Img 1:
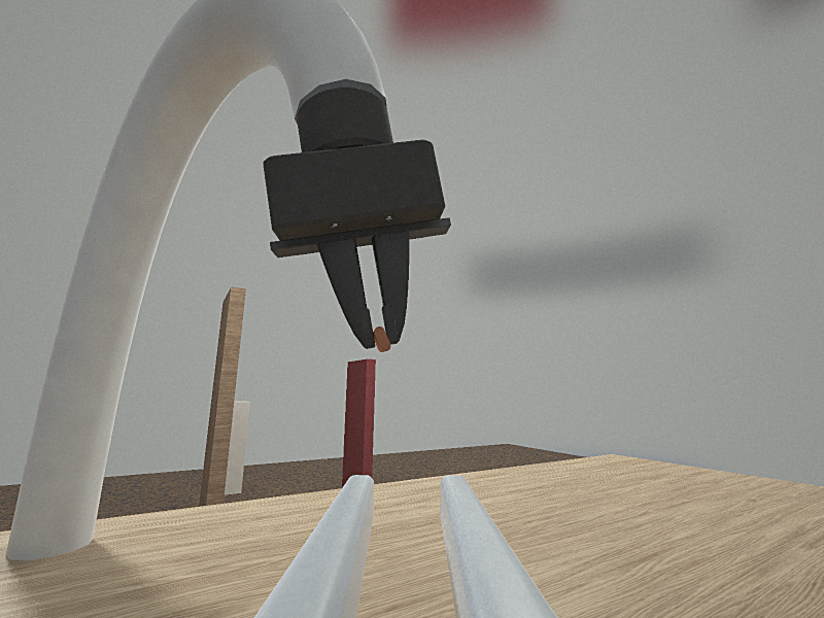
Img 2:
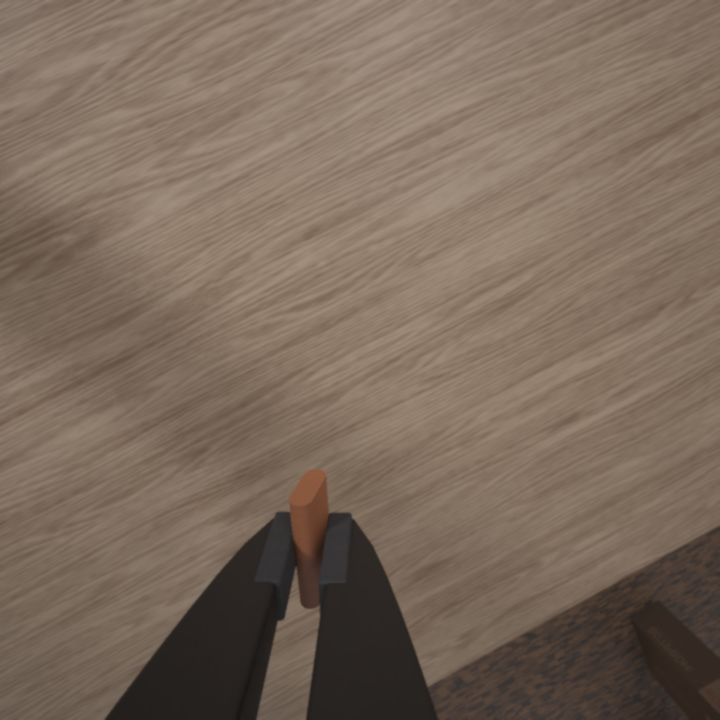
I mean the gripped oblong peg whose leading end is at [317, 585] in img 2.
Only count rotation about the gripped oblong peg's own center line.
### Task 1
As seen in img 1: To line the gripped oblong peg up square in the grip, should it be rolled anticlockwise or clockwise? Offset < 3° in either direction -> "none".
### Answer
clockwise

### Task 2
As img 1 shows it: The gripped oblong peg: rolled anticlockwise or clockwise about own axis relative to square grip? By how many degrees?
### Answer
anticlockwise, 13°

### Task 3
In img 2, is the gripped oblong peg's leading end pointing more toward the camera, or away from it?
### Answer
away

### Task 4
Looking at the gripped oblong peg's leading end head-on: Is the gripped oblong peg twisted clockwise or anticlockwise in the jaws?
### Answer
anticlockwise

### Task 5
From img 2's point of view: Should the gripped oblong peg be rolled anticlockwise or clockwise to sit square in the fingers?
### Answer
anticlockwise
